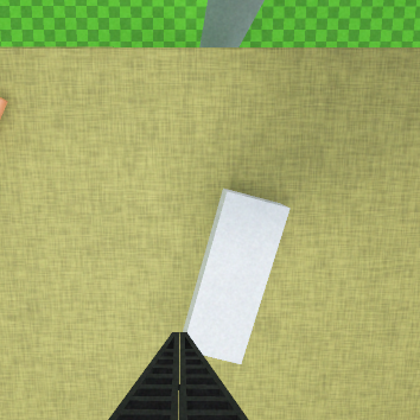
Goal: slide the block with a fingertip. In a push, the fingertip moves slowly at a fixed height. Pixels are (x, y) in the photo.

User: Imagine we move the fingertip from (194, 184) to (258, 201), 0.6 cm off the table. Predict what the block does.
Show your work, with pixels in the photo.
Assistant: In the photo, it goes mostly right.
The center of mass is at (232, 275).
The push's line passes above the center of mass.
Pushing right, above the center of mass, turns it clockwise.
Answer: It slides, and turns clockwise by about 25° (seen from above).
